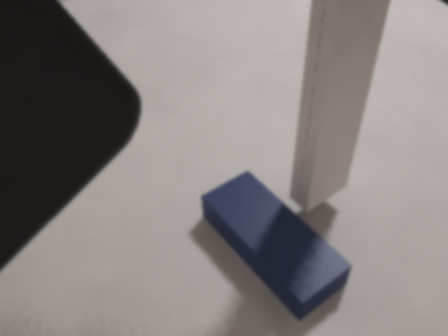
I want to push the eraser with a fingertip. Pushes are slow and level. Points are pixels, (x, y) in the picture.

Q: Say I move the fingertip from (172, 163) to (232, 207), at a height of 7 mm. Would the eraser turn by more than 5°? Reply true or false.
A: false
